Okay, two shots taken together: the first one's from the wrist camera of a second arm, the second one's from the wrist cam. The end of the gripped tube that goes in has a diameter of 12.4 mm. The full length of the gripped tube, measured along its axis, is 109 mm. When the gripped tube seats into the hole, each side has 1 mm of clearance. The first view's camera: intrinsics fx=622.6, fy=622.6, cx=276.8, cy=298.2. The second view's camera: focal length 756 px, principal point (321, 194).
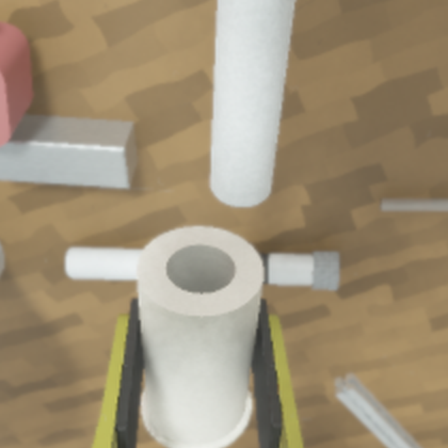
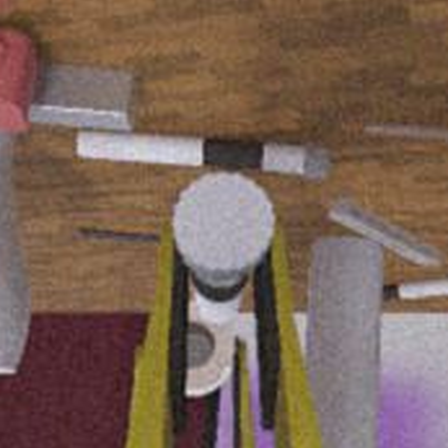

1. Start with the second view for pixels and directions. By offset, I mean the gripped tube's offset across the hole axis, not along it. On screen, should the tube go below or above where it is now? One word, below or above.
below
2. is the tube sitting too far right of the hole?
yes
